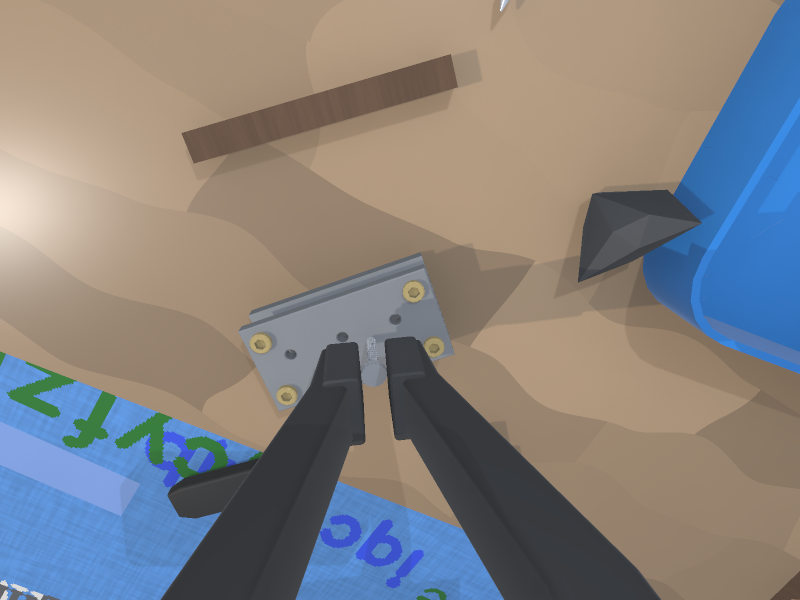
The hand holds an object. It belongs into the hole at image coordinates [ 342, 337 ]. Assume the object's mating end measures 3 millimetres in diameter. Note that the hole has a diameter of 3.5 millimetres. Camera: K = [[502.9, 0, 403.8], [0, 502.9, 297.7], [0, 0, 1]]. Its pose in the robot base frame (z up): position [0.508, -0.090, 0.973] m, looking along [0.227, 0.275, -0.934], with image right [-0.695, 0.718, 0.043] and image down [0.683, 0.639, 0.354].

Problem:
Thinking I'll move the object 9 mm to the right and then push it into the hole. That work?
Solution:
No. That move goes the wrong way. Swing the object's tail end 3° to the left, pivoting on its leading end. Shift the object 9 mm to the left. Then push it straight in.
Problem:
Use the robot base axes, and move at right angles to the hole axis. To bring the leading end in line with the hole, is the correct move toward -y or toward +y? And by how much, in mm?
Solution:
7 mm -y
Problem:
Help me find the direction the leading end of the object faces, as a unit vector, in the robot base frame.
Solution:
[0.04, -0.04, -1.00]
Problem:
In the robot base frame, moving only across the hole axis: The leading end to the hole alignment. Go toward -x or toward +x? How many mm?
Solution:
6 mm +x
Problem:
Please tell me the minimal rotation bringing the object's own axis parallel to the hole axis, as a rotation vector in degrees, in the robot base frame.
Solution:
[2, 2, 0]
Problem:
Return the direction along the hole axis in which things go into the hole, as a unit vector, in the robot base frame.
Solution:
[0.00, 0.00, -1.00]
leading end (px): (371, 341)
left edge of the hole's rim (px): (337, 337)
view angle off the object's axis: 26°
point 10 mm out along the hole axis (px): (340, 352)
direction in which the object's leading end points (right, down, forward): [-0.10, -0.35, 0.93]
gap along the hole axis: 1 mm
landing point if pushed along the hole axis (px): (371, 339)
